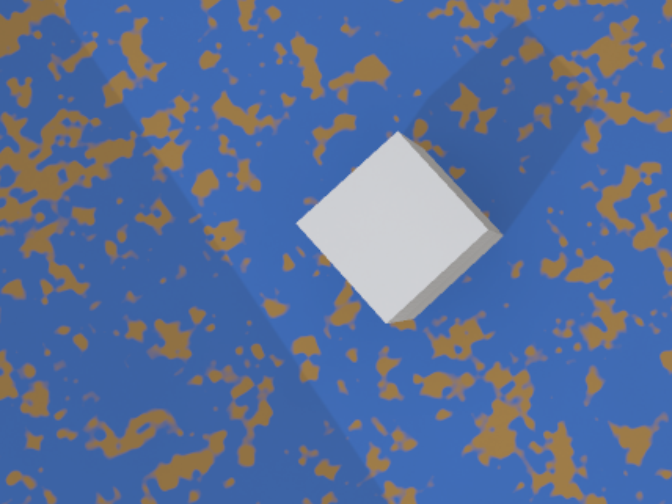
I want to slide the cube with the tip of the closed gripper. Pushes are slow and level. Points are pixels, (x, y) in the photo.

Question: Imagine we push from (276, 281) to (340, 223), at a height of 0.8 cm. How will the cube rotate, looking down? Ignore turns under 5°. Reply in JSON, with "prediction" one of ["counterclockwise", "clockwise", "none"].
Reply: {"prediction": "clockwise"}
